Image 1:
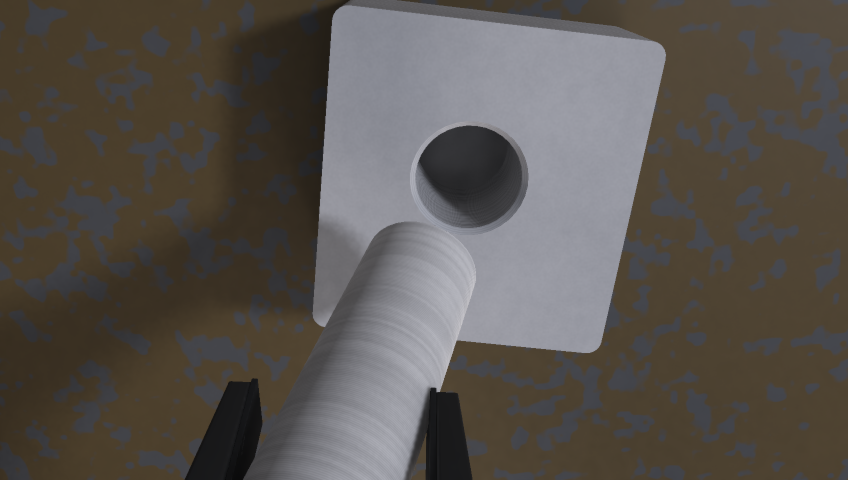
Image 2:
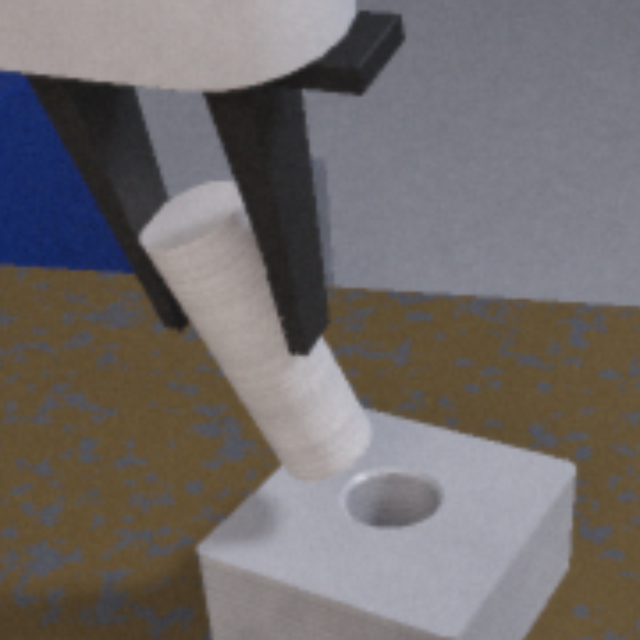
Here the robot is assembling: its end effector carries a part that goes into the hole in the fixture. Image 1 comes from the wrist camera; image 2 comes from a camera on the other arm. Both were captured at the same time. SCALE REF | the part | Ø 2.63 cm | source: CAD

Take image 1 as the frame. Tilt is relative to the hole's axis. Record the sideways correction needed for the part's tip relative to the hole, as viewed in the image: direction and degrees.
Left, 16.4°
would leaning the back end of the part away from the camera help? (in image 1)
no
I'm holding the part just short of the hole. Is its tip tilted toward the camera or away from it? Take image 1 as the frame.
Toward the camera.
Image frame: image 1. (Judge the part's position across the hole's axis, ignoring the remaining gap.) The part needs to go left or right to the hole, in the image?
Right
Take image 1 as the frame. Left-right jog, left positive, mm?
-13.6 mm
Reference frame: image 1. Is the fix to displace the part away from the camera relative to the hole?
No
